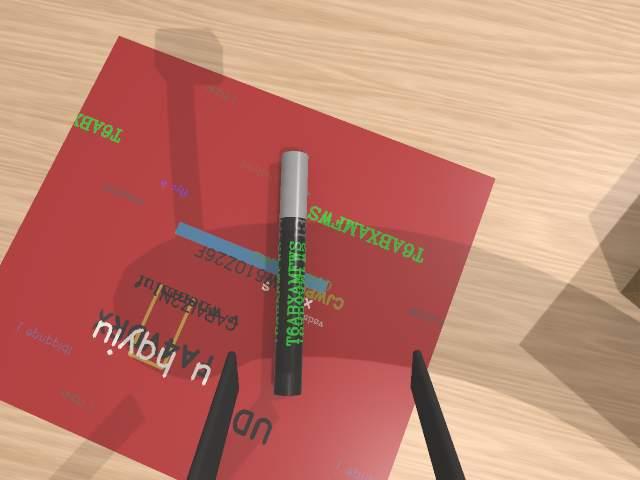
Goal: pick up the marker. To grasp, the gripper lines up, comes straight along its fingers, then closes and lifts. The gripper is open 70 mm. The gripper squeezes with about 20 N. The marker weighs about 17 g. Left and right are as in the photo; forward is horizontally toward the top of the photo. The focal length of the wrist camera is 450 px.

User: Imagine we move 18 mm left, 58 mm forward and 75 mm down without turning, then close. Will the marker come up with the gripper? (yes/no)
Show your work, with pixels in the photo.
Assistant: Open fingertips: (234, 252) and (353, 251)
Their height above the table: 9 mm
Way in: clear.
The fingers overlap it by 13 mm from their tips.
Width at the pads: 15 mm
Once gripped, the pads press on it head-on.
Weight: about 17 g
Center of mass: (291, 269)
The pads can hold that.
Answer: yes

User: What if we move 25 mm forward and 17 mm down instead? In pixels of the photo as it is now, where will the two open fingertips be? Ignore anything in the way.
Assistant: (246, 307) and (402, 306)

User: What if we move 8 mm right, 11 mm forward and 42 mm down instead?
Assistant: (269, 337) and (409, 336)

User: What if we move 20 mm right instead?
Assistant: (288, 370) and (462, 369)
